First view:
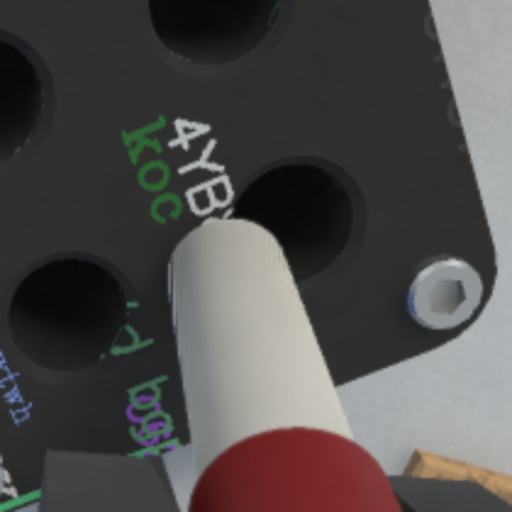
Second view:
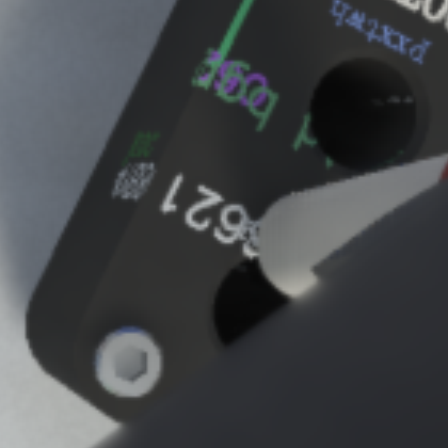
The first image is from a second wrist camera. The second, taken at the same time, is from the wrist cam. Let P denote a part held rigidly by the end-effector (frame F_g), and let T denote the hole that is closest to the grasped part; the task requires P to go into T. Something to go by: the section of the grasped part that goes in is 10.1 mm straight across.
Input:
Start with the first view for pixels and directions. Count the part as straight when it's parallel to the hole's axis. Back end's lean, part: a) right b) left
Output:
b

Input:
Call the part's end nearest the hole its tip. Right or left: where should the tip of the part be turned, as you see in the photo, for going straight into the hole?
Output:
left

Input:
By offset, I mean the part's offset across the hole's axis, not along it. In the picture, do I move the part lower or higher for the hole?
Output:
Move it higher in the picture.

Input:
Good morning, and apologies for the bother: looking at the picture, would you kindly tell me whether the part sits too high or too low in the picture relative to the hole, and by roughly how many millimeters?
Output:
Too low, by 3.2 mm

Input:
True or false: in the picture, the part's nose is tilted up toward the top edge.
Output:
True

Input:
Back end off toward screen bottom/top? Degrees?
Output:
Toward screen bottom, 4°

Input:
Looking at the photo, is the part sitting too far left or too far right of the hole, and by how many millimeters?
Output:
Too far left, 6.0 mm

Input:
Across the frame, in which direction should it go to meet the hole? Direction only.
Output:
right

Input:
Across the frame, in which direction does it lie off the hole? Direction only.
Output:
left
